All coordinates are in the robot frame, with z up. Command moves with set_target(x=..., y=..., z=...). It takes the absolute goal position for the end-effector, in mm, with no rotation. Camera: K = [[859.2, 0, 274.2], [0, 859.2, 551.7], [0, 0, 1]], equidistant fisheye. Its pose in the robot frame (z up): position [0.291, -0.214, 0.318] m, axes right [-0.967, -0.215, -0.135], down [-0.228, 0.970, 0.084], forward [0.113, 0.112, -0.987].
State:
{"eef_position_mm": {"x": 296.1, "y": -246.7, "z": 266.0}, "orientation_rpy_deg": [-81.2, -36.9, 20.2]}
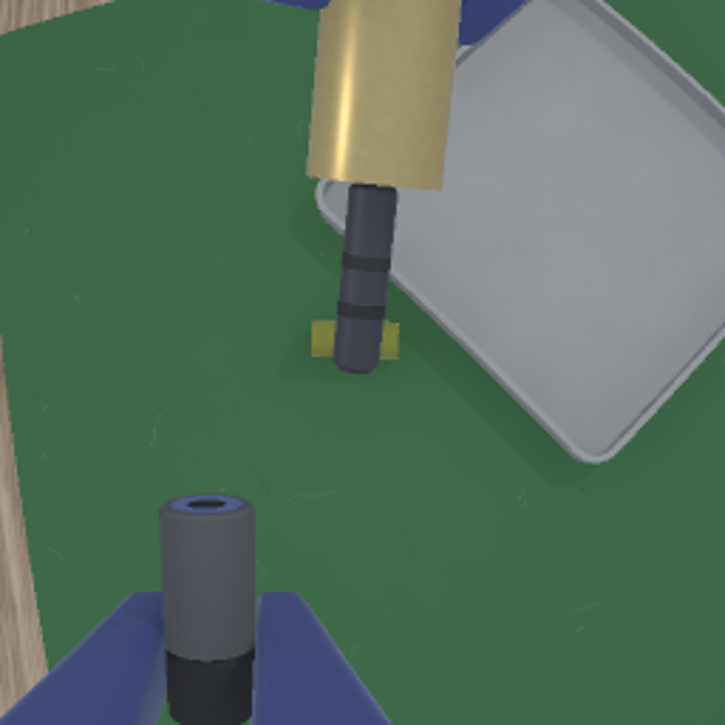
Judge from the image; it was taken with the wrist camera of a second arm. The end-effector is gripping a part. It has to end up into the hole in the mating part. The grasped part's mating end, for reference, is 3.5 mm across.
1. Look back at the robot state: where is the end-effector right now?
{"x": 296.1, "y": -246.7, "z": 266.0}
